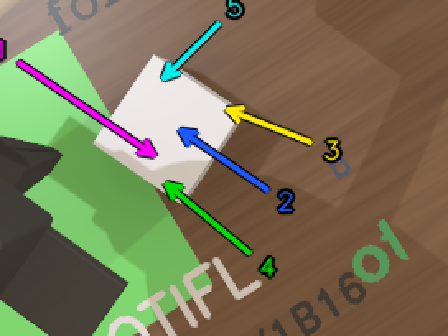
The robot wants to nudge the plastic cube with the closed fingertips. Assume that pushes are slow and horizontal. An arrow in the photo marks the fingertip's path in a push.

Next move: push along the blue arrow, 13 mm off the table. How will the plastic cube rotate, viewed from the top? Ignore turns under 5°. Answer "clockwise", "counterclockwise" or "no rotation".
no rotation
